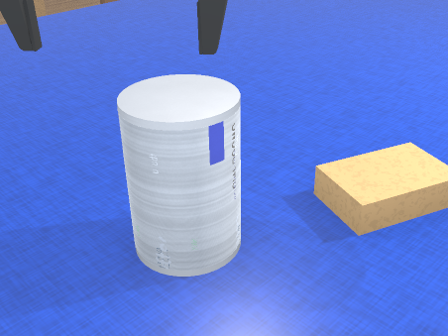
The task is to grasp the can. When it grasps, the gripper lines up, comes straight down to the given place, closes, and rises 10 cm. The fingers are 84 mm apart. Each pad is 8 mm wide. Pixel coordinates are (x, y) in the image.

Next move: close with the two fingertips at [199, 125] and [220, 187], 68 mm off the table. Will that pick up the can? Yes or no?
Yes
